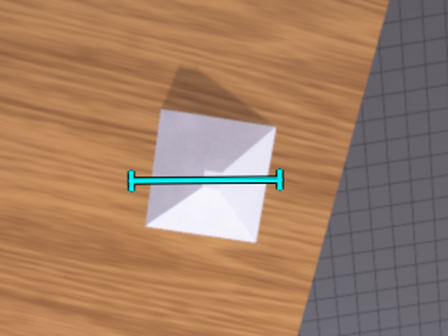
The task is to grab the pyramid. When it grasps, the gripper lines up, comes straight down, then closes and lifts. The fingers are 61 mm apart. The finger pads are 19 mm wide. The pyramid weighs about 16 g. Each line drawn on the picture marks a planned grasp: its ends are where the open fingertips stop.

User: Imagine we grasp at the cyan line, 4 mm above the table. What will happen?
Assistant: It slips out of the fingers as they lift.
